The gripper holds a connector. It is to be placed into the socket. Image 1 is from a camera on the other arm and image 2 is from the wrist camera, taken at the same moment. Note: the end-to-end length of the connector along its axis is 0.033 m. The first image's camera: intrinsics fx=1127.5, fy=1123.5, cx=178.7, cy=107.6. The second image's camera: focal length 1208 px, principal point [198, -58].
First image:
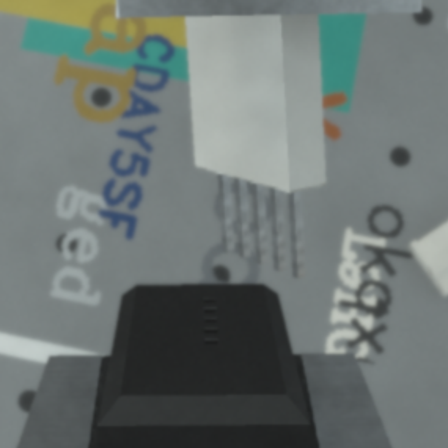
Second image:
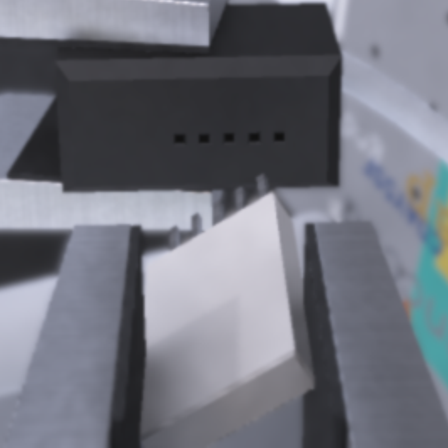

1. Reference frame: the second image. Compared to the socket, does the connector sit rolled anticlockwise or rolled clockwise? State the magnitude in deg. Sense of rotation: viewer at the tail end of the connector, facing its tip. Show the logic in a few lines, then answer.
Across its tip, its midline runs from [172, 231] to [265, 176]
Matched to the socket, that would run from [162, 205] to [273, 203]
So it's rolled about 32° anticlockwise
Final answer: 32° anticlockwise
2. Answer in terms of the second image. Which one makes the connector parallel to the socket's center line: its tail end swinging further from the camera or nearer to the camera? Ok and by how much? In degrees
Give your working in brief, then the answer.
If it were straight, the connector would be seen about 30° from end-on
It's seen about 27° from end-on
Its tail end leans 30 - 27 = 3° nearer to the camera, so its tip points further from the camera
Final answer: 3° further
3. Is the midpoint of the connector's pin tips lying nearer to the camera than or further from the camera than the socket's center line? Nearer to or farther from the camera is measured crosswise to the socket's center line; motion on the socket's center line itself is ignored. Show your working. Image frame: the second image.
The second image: tip at [218, 204], socket at [229, 138]
The first image: tip at [262, 263], socket at [210, 319]
Let g be the gap along the axis, d the offset away from the second image's camera, and s the offset to the right in the second image
s ≈ -1.5 mm
In the second image it looks 6.3 mm out along the axis: 0.46 g + 0.89 d + 0.01 s = 6.3
In the first image it looks 4.7 mm out along the axis: 0.94 g + 0.02 d + 0.34 s = 4.7
Solving: g = 5.5 mm, d = 4.3 mm
Final answer: further
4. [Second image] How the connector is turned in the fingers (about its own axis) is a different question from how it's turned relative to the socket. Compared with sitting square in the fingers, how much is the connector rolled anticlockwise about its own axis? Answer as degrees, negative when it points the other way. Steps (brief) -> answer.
Across its tip, its midline runs from [172, 231] to [265, 176]
Square in the fingers, that would run from [162, 205] to [273, 203]
So it's rolled about 32° anticlockwise
Final answer: 32
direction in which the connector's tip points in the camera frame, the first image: [0.07, 0.99, 0.16]
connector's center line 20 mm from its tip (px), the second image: [223, 317]
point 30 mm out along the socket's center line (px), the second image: [241, 317]
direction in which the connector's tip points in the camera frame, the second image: [0.00, -0.26, 0.97]
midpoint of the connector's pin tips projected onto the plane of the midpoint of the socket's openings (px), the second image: [217, 177]
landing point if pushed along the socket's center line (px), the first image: [262, 324]
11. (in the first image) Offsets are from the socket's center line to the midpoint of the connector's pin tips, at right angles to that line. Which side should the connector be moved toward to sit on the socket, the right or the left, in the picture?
left
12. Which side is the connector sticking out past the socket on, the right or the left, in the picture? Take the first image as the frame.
right
